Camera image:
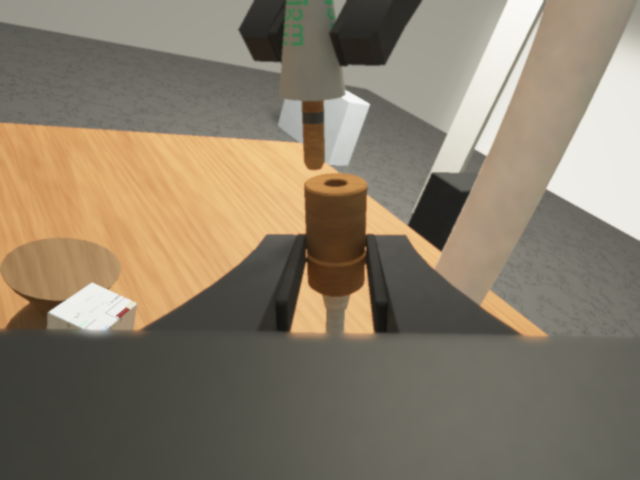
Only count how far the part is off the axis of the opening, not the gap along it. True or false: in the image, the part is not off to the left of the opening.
False
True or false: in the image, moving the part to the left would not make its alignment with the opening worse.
False
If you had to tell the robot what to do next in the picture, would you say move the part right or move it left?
I'd say move it right.
